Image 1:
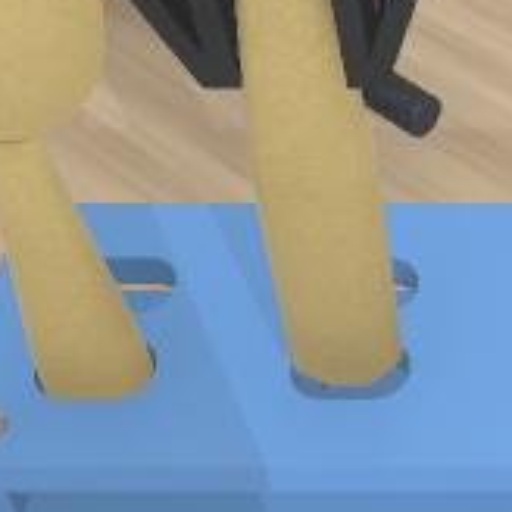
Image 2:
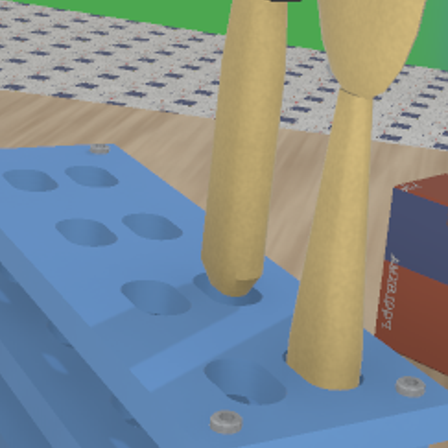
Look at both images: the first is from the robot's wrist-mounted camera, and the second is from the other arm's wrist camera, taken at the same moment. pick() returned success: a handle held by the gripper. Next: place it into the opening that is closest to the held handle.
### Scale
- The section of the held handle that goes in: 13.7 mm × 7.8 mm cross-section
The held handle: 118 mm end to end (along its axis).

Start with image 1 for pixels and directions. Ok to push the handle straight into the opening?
Yes. It's lined up and straight, so push it straight in.
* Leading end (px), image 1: (349, 369)
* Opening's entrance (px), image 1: (350, 368)
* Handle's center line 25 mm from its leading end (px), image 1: (326, 239)
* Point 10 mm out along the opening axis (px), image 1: (341, 319)
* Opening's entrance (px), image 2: (227, 288)
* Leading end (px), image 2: (228, 287)
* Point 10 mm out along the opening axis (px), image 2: (233, 231)
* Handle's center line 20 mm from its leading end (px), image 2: (241, 173)
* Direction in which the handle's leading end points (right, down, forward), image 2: [-0.12, 0.98, 0.14]
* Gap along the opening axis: 0.1 mm
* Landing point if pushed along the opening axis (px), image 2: (228, 288)
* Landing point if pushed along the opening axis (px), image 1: (349, 370)
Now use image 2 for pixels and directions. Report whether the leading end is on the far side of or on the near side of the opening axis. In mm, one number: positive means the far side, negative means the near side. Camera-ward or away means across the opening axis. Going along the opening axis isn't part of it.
0.2
